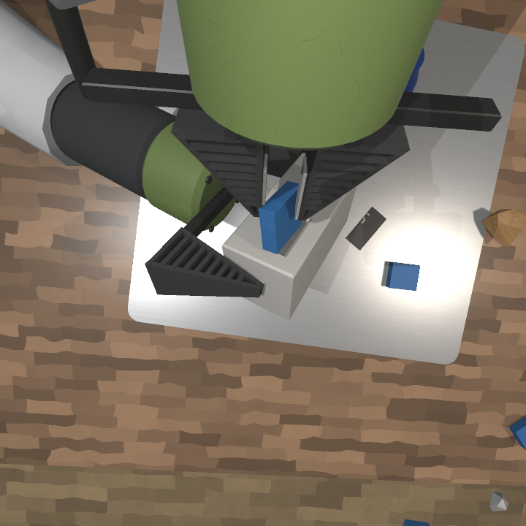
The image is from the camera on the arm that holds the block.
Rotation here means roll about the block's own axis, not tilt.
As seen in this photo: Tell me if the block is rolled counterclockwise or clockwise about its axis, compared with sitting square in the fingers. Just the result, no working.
Clockwise
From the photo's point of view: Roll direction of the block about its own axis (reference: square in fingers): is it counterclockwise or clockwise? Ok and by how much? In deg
29.1° clockwise
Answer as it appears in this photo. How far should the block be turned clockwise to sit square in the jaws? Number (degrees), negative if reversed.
-29.1
